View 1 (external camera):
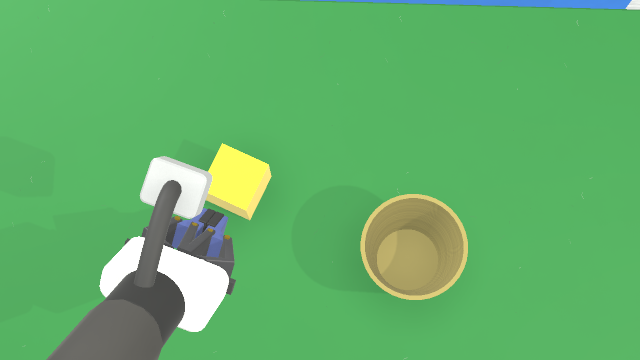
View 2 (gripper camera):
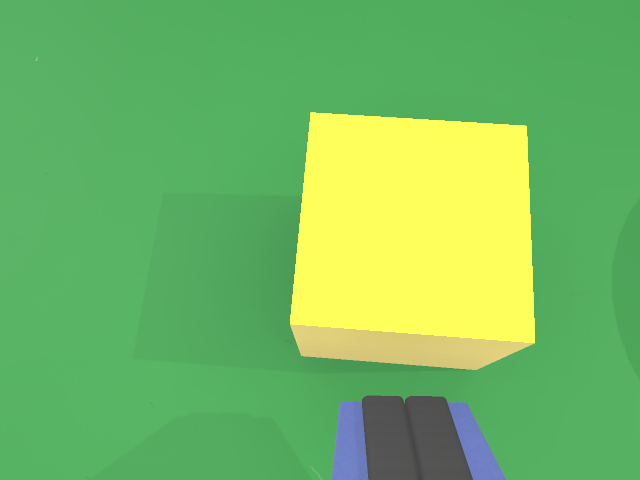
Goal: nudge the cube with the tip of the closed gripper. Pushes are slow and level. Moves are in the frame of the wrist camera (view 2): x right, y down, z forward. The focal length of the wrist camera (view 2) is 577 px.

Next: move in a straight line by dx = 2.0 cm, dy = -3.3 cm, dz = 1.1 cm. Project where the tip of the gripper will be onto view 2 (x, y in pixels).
(492, 270)

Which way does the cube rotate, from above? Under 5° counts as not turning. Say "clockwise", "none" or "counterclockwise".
counterclockwise
